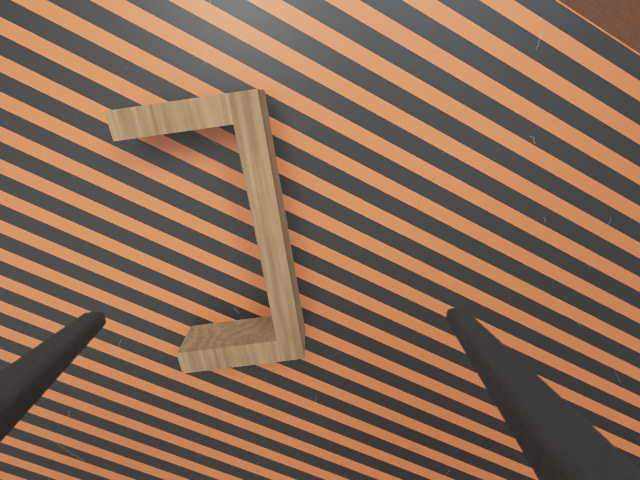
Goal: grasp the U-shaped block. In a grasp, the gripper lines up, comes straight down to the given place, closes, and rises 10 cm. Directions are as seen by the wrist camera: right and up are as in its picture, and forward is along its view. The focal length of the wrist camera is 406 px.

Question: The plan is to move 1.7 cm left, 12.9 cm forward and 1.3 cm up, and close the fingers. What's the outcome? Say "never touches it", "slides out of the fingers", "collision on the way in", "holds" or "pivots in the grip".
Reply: never touches it

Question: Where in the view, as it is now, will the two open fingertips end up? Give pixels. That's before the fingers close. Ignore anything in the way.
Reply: (193, 252) and (346, 251)

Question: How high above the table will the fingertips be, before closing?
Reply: 4.2 cm

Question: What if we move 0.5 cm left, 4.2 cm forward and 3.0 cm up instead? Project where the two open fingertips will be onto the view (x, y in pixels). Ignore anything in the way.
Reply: (154, 212) and (397, 211)

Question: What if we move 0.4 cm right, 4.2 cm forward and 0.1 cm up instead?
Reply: (179, 293) and (422, 291)
